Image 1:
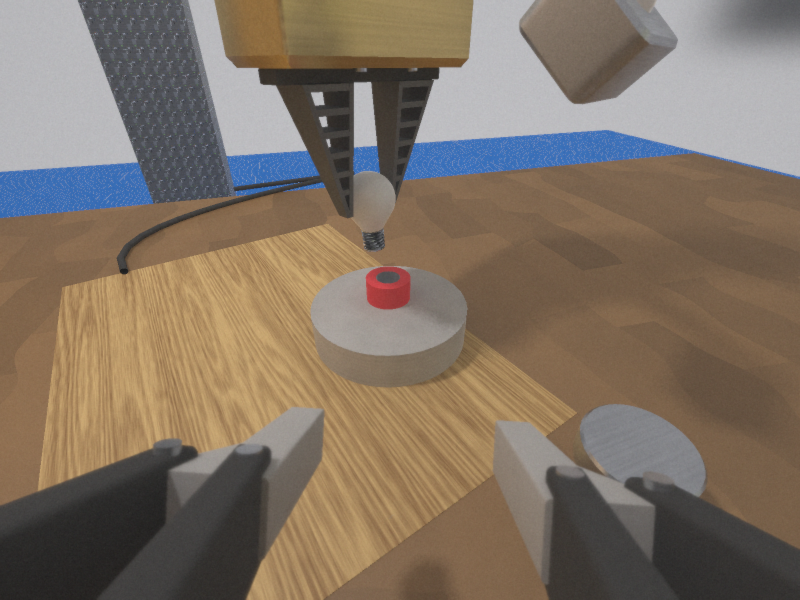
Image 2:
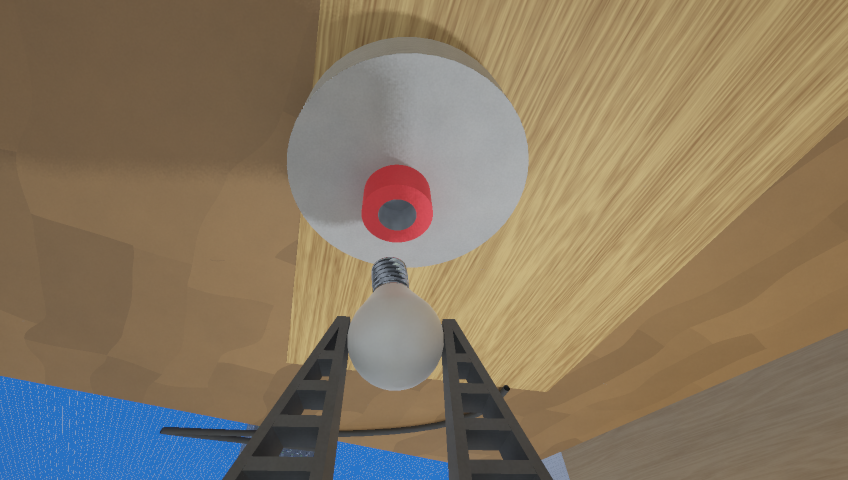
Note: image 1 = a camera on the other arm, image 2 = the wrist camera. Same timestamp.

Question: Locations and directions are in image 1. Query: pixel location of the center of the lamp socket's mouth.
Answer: [388, 277]

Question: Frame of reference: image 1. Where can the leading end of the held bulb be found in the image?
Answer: [374, 247]

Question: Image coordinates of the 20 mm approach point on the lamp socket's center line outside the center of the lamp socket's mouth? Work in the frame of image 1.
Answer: [387, 248]

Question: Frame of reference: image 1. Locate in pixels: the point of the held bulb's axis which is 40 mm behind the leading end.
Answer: [367, 185]

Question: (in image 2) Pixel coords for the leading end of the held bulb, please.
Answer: [388, 268]

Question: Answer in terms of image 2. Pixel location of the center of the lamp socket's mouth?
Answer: [397, 215]

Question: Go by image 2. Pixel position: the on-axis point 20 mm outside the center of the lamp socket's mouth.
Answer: [397, 249]

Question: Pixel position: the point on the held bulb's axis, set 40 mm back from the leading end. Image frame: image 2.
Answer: [397, 361]

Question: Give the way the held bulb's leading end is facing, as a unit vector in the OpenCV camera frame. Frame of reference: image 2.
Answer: [-0.11, -0.66, 0.74]

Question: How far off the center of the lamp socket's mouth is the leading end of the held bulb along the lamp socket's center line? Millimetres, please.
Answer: 15.0 mm

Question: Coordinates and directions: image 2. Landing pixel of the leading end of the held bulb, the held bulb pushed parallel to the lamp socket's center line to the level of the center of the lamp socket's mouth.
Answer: [389, 243]

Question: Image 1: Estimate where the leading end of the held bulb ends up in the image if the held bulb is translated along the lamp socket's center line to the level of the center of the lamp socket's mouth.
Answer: [375, 267]

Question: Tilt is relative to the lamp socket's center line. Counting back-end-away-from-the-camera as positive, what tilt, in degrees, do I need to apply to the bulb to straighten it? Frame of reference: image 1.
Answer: 3.3 degrees

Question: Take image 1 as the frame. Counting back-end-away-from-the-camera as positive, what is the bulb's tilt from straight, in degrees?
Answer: -3.3 degrees

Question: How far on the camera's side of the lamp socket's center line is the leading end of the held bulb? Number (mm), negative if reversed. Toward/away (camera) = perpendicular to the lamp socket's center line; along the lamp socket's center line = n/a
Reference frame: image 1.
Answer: -12.7

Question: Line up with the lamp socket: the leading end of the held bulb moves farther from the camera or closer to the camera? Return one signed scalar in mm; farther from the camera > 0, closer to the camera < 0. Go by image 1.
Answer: -12.7

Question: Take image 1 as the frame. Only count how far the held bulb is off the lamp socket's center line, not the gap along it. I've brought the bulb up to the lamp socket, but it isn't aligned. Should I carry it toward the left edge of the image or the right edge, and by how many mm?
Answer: The right edge, 8.0 mm

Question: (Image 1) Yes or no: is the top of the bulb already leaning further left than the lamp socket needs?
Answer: yes

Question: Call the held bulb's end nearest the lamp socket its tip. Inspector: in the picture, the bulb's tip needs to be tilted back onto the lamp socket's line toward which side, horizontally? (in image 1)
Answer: Left

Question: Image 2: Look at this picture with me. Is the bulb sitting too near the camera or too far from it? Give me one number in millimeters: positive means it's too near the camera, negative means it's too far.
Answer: -14.7 mm

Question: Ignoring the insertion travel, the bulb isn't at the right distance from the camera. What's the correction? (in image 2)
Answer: Bring it closer to the camera.
